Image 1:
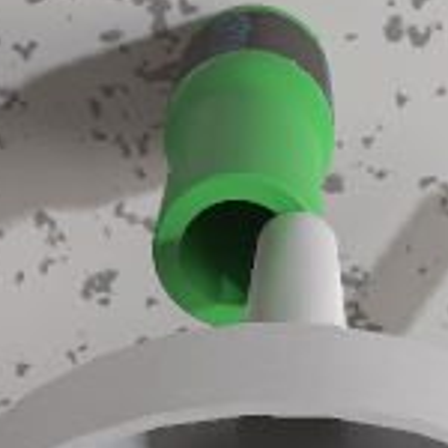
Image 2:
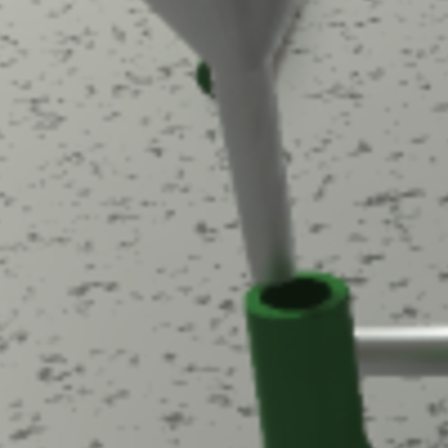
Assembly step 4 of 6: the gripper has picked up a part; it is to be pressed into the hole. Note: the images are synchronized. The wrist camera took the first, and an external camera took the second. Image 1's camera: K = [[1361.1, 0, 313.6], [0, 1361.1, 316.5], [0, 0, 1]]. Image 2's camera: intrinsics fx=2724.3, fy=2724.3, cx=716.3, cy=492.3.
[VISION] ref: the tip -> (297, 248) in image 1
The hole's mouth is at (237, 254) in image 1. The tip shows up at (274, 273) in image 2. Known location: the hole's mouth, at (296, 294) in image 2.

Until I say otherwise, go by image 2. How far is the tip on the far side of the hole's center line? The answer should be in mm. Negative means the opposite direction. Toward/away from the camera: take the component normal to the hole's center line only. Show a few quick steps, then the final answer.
Image 2: tip at (274, 273), hole at (296, 294)
Image 1: tip at (297, 248), hole at (237, 254)
Let g be the gap along the axis, d the offset away from image 2's camera, and s the offset to the right in image 2
s ≈ -3.8 mm
In image 2 it looks 4.5 mm out along the axis: 0.9 g + 0.45 d = 4.5
In image 1 it looks 7.0 mm across the axis (right is positive): 0.98 d - 0.22 s = 7.0
Solving: g = 1.9 mm, d = 6.3 mm
Answer: 6.3

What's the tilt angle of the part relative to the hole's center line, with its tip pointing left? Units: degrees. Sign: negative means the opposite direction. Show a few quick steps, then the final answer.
Tip at (274, 273)
50 mm back along its center line: (237, 40)
If it were straight, that would be at (243, 37)
The difference has a component of 7.1 px left
At about 5.34 px/mm, that's 7.1 / 5.34 = 1.3 mm
Its tail end leans asin(1.3 / 50) = 1° that way, so its tip points right
Answer: -1
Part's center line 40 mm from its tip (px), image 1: (292, 409)
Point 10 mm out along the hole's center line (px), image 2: (290, 248)
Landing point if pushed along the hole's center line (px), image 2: (275, 282)
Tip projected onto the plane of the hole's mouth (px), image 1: (297, 242)
